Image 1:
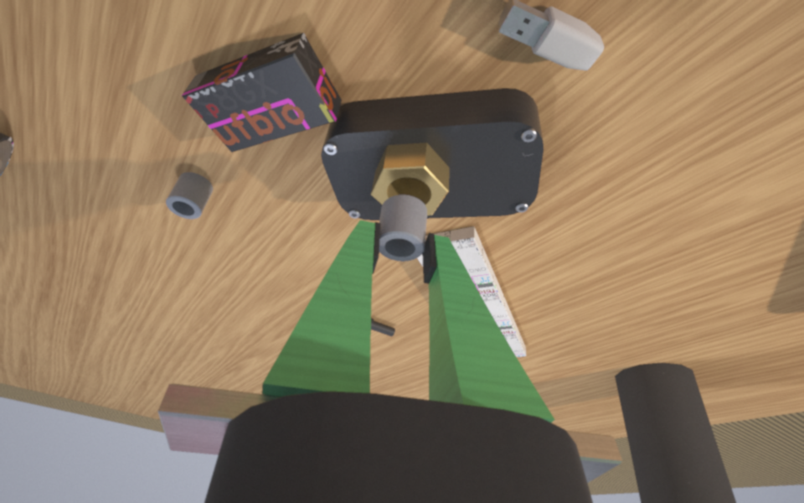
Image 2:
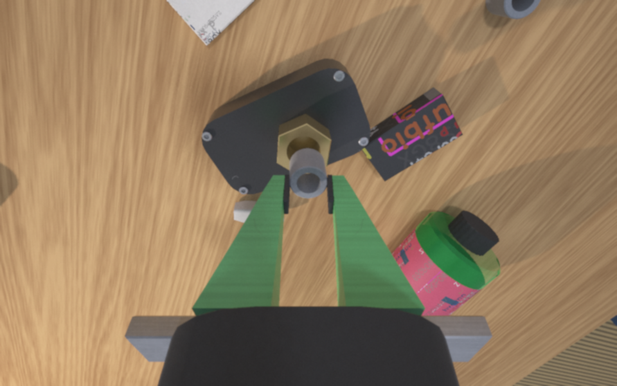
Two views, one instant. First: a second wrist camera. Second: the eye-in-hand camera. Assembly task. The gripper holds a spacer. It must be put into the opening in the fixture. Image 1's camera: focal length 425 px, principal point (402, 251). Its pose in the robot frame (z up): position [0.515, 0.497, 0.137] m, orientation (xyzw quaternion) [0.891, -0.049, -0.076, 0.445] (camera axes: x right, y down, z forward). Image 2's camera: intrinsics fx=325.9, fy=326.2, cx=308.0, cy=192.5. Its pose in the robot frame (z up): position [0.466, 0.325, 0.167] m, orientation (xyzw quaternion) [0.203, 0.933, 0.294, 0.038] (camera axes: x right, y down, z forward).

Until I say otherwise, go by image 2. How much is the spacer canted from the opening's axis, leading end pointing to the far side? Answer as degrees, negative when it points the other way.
0
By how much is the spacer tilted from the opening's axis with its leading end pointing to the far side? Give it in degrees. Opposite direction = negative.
0
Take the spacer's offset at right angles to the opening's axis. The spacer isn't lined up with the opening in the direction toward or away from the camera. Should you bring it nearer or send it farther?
Nearer
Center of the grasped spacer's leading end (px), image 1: (404, 211)
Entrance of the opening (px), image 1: (409, 193)
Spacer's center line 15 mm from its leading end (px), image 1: (400, 246)
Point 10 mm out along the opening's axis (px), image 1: (406, 214)
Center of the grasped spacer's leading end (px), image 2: (307, 164)
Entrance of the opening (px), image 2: (303, 152)
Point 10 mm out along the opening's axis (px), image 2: (304, 162)
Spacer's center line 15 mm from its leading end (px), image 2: (308, 182)
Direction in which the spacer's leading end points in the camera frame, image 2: [-0.05, -0.57, 0.82]
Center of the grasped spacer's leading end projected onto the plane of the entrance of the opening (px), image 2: (306, 154)
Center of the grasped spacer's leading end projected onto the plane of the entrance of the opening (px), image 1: (406, 190)
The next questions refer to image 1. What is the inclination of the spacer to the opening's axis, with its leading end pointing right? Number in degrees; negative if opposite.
0
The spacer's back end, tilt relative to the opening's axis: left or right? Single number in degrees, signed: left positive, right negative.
0
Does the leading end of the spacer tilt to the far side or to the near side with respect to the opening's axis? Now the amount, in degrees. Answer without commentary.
0°
